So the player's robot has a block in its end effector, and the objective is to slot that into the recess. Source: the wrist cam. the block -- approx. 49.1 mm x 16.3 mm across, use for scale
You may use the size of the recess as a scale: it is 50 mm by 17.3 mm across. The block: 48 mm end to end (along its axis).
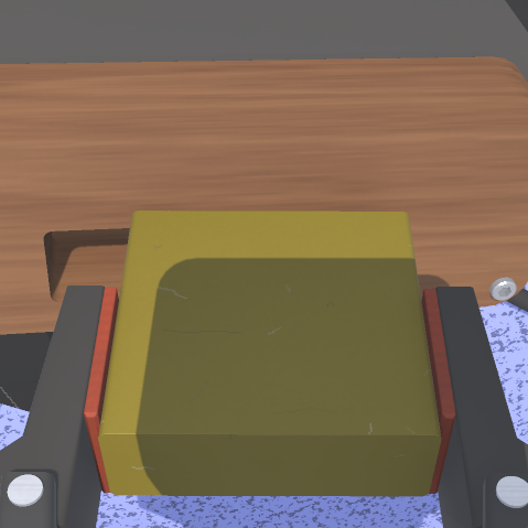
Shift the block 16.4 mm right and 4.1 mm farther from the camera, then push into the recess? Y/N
No. That move goes the wrong way. Swing the block's rear end 8.9° right and 2.5° closer to the camera, pivoting on its leading end. Roll it 3.9° clockwise, as seen from its rear end. Move the block 16.4 mm left and 4.1 mm farther from the camera. Then push it straight in.
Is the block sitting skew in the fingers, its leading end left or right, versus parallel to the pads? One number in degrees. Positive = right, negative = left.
0.0
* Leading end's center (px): (270, 244)
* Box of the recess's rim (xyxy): [42, 220, 318, 302]
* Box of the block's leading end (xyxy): [131, 210, 409, 276]
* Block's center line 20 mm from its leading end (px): (270, 326)
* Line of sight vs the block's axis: 43.3°
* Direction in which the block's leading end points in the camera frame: [0.00, -0.73, 0.68]
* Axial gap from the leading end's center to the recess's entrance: 4.2 mm
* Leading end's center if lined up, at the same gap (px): (185, 276)
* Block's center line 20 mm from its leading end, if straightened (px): (288, 320)
